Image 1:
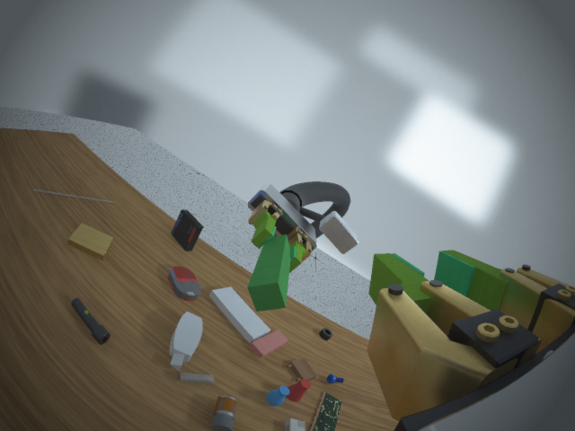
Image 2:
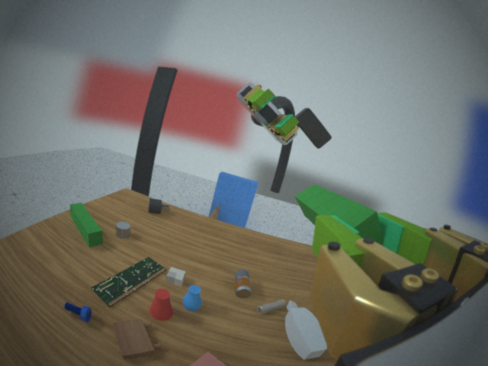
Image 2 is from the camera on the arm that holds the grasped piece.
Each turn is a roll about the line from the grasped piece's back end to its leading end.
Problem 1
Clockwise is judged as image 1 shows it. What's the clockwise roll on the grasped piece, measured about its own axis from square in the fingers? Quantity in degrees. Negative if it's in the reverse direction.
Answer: 31
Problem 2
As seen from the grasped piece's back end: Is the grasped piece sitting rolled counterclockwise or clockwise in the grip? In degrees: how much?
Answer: 31° counterclockwise
